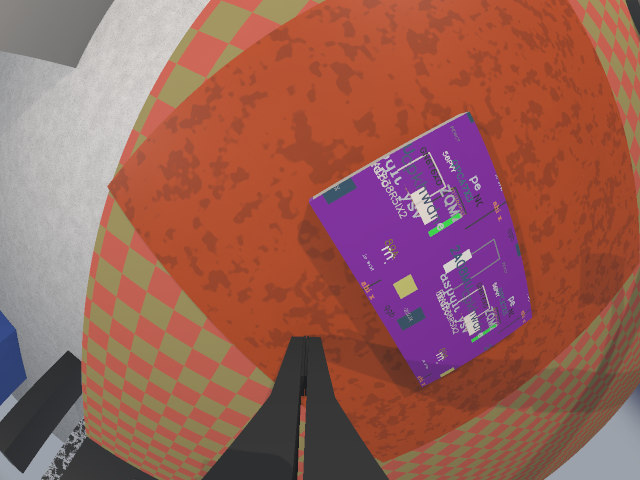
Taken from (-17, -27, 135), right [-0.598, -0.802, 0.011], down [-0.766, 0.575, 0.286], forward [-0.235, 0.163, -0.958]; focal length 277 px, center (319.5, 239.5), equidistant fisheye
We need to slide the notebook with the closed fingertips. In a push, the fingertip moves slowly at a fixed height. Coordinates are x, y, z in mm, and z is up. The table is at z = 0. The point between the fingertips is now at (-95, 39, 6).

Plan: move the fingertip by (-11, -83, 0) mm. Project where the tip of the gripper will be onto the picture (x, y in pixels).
(438, 279)

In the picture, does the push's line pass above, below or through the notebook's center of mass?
Through it

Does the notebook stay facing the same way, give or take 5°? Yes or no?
Yes
